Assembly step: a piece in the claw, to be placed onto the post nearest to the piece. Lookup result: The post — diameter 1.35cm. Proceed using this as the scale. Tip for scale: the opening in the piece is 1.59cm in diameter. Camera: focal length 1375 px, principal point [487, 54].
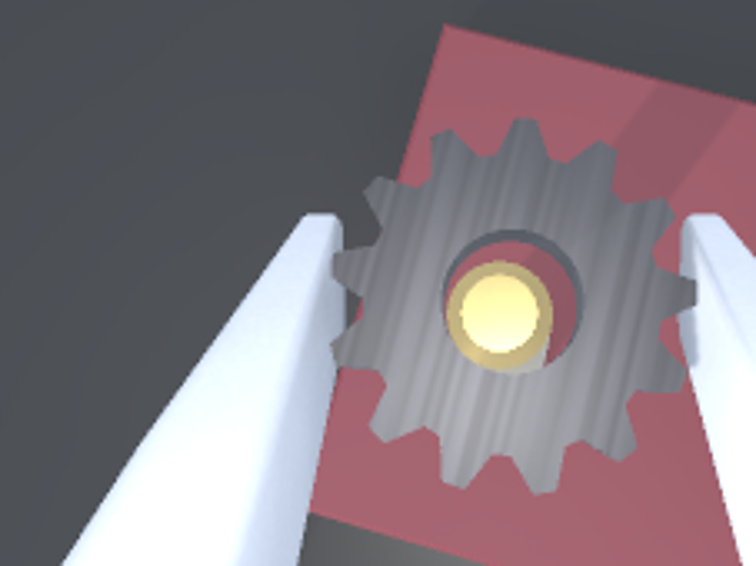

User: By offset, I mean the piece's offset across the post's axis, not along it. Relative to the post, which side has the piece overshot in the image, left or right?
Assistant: Right
